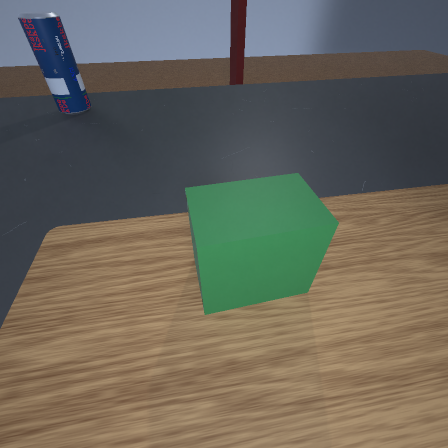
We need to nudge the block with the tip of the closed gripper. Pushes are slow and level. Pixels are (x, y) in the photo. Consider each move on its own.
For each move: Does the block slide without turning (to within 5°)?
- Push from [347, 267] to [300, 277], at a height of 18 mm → No
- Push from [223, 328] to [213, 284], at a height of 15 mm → No
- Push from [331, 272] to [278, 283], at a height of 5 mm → No
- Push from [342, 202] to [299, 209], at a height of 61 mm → Yes
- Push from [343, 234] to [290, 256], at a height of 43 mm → No
